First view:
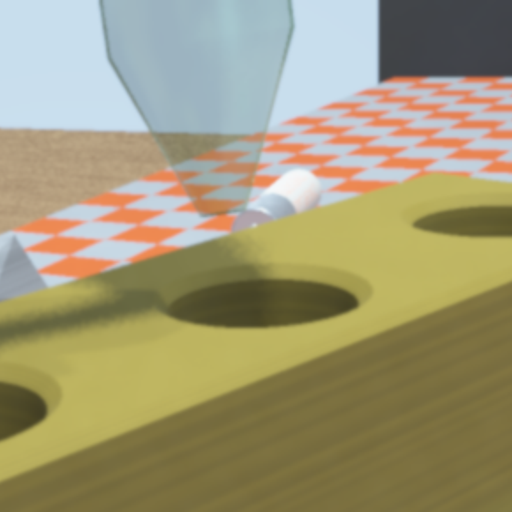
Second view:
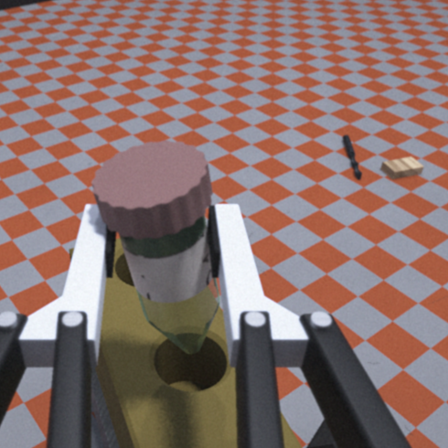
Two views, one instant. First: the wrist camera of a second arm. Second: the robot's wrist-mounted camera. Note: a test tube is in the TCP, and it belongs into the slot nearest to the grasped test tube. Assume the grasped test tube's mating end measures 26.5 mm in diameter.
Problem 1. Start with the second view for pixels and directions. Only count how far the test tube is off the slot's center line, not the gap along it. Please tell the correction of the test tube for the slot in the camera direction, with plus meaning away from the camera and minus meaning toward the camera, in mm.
+5.5 mm
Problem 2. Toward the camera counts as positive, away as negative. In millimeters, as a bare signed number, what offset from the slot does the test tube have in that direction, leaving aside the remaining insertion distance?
5.5
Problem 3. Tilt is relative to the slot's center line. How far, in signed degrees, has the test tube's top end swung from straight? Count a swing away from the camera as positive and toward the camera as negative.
-2°
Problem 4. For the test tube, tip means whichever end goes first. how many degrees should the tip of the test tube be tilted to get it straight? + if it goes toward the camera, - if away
+2°
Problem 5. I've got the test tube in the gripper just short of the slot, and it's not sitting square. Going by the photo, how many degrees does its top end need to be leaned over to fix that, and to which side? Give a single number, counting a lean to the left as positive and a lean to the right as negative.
-11°
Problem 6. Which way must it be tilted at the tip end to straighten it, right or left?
left
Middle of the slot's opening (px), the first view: (261, 293)
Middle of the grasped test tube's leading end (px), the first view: (223, 213)
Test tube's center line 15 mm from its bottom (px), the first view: (208, 107)
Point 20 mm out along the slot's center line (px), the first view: (256, 159)
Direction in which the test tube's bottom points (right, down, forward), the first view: [0.16, 0.97, 0.20]
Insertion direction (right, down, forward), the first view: [0.09, 0.92, 0.38]
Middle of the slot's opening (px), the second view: (190, 357)
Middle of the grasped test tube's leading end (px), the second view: (191, 346)
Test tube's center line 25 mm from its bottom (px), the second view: (180, 300)
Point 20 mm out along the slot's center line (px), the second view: (192, 322)
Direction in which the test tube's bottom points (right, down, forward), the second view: [0.19, 0.75, 0.63]
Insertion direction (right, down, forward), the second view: [0.00, 0.77, 0.63]
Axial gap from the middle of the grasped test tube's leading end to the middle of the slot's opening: 13.0 mm
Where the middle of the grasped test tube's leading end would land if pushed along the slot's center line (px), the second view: (190, 369)
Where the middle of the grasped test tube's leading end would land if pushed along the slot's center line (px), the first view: (226, 299)
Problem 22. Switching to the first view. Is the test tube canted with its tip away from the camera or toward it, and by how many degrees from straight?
Tip toward the camera, 10°
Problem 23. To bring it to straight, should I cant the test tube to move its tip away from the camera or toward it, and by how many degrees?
Tip away from the camera, 10°
